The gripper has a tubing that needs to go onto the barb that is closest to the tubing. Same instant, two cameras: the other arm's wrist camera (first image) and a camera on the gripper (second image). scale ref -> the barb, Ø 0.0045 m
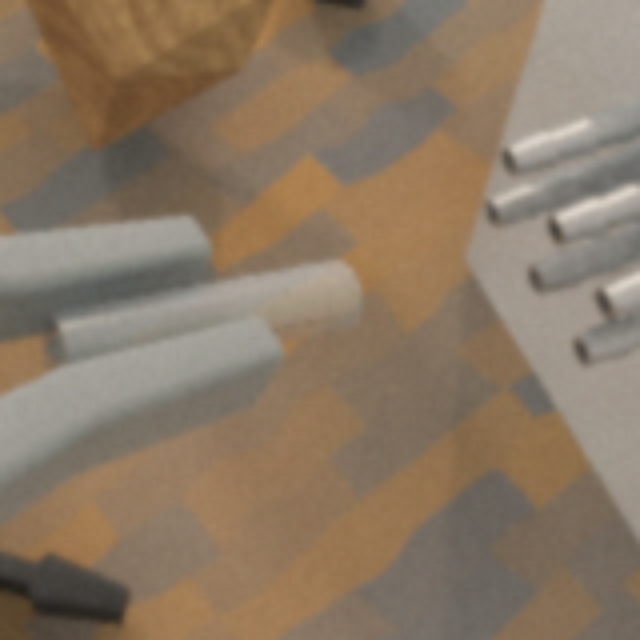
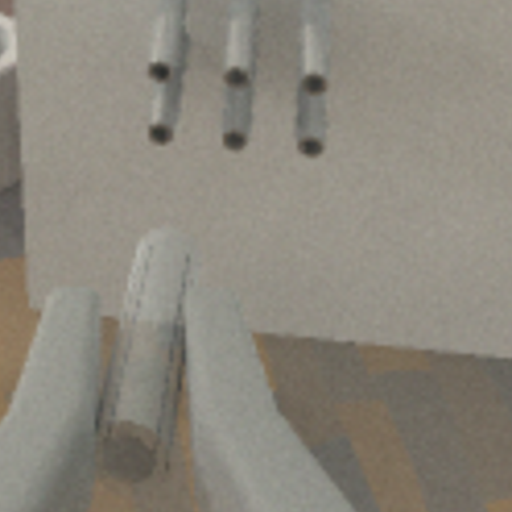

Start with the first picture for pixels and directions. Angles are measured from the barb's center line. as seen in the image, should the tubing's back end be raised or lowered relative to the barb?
it should be lowered.
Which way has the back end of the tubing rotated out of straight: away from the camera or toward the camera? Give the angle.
Toward the camera, 13°
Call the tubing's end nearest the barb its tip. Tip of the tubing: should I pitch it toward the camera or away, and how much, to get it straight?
Toward, 13°
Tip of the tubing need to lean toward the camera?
Yes
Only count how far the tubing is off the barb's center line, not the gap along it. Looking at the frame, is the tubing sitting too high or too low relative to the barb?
Too low
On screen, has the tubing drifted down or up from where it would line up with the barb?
Down
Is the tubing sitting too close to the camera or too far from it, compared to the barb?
Too close
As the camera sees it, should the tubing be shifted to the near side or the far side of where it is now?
the far side
